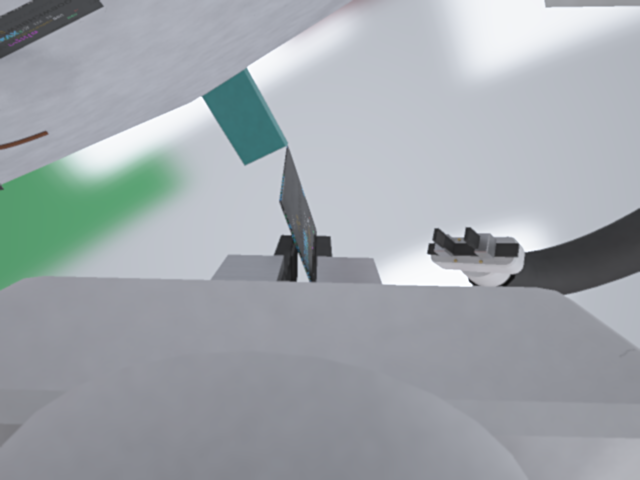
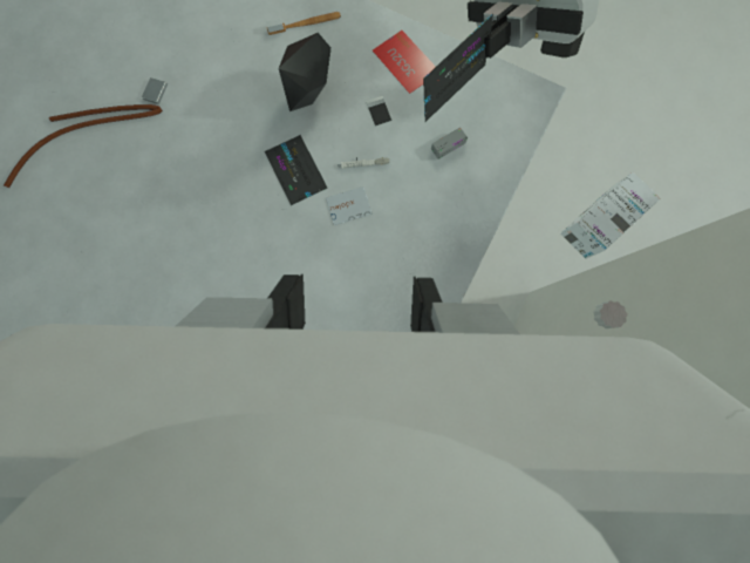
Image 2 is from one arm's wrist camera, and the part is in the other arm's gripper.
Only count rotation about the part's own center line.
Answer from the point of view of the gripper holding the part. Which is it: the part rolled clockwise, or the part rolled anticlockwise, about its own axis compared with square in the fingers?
Anticlockwise
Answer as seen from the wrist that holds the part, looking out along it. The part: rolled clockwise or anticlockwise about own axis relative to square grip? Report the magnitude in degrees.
Anticlockwise, 18°
